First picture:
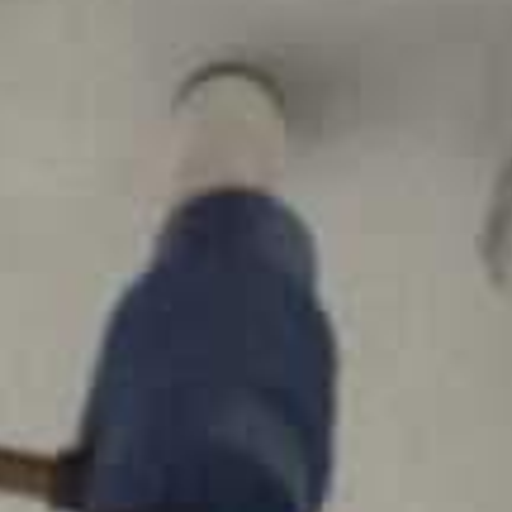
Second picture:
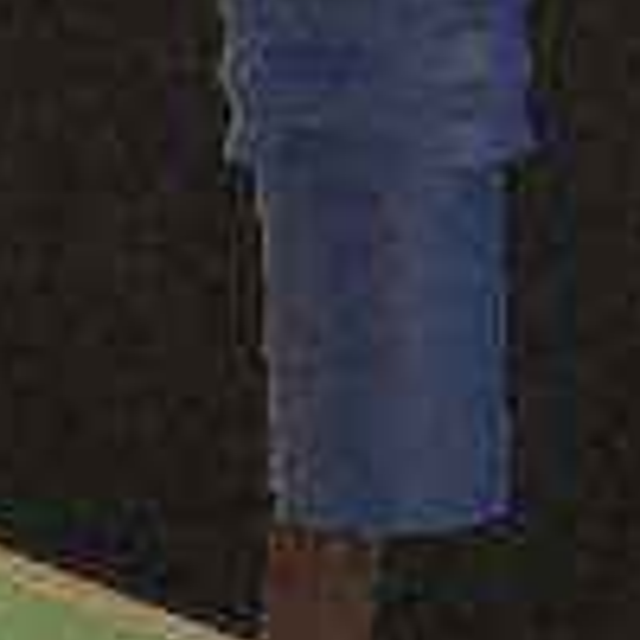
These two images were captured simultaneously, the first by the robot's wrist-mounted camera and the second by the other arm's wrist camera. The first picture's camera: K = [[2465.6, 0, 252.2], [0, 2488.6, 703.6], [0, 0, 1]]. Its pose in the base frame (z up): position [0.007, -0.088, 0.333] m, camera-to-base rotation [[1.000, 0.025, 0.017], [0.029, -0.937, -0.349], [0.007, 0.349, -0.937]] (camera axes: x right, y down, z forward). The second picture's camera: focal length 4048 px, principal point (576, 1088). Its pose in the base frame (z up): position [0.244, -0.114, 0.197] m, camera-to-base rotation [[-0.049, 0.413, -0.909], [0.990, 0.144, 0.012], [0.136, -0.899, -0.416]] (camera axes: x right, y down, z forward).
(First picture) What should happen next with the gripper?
Tilt the grasped part's back end 3 degrees to the right and 9 degrees toward the top of the picture, pivoting on its leading end. Shift the grasped part 0.8 mm to the left and 3.8 mm toward the bottom of the picture. Then push it straight on.

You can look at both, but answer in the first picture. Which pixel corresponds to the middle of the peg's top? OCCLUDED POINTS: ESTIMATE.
(225, 310)

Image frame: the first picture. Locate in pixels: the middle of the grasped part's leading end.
(234, 268)

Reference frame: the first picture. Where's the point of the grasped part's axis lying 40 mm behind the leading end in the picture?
(203, 462)

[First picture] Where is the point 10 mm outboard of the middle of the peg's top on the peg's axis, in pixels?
(224, 334)

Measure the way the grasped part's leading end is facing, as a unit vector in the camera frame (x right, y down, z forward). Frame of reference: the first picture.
[0.05, -0.49, 0.87]

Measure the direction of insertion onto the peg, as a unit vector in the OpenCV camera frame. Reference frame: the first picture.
[-0.01, -0.35, 0.94]

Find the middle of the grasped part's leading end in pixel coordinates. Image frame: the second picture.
(392, 509)

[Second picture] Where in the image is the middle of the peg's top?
(327, 519)

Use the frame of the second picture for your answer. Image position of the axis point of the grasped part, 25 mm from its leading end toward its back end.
(377, 86)

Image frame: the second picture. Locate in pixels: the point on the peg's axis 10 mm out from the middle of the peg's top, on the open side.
(346, 359)

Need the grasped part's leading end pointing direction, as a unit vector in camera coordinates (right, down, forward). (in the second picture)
[0.02, 0.93, 0.37]

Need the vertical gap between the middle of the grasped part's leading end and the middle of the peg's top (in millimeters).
1.5 mm

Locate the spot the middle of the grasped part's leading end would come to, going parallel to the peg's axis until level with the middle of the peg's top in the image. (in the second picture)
(389, 532)

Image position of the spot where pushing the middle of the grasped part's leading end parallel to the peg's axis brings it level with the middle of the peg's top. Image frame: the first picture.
(234, 265)
